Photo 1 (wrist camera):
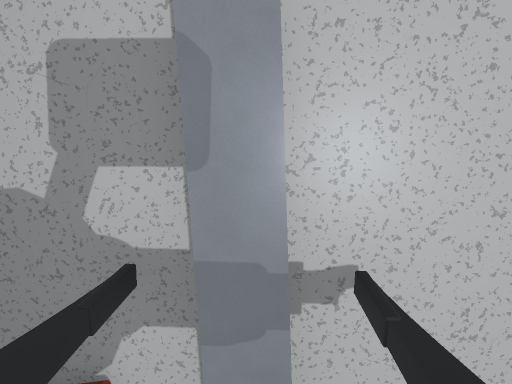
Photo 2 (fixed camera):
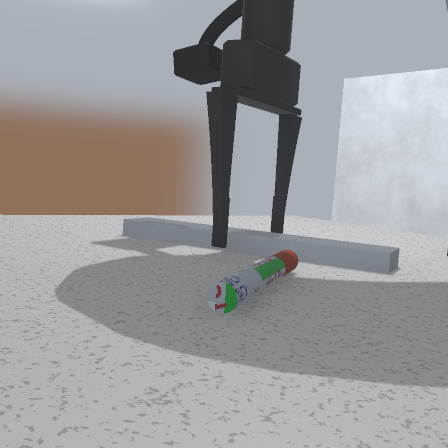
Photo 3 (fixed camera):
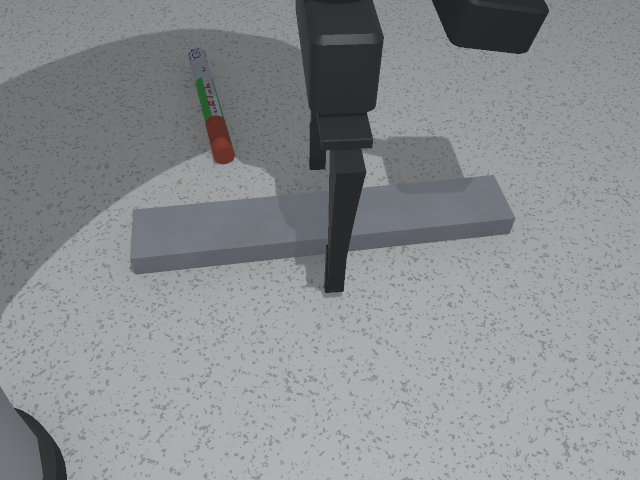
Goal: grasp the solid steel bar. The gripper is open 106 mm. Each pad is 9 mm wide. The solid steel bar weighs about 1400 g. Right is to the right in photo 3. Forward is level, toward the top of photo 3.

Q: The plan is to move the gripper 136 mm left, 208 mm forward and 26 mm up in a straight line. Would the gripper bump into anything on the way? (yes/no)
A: yes
